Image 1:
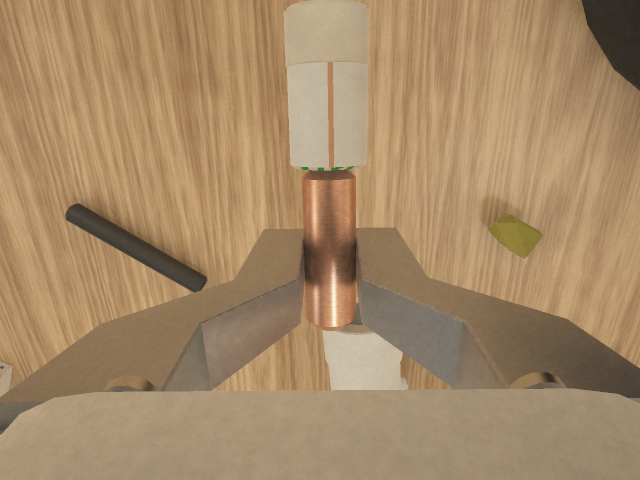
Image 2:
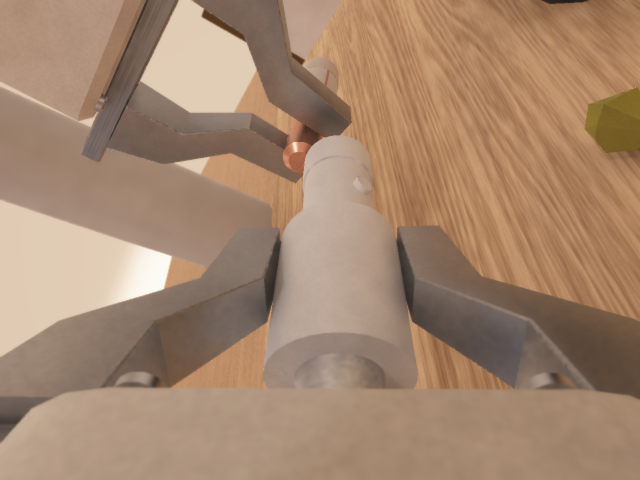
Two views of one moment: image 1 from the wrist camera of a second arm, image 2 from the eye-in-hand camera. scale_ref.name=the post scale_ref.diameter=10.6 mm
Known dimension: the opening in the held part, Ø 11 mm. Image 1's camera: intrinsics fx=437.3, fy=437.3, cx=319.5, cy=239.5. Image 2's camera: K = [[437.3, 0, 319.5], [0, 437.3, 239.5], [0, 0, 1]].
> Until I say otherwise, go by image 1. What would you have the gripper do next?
Swing the held part's back end 3.6° left and 2.2° closer to the camera, pivoting on its leading end. Shift the held part 6.7 mm left and 8.6 mm closer to the camera. Then slide it straight on.
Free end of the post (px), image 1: (331, 323)
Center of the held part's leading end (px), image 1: (360, 313)
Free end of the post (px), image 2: (300, 161)
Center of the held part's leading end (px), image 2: (337, 165)
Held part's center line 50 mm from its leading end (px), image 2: (338, 299)
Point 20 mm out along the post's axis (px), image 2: (290, 204)
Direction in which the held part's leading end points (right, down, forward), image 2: [0.03, -0.65, 0.76]
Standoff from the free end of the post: 1.5 mm
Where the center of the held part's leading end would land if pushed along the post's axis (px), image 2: (338, 162)
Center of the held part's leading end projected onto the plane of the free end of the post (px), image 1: (361, 307)
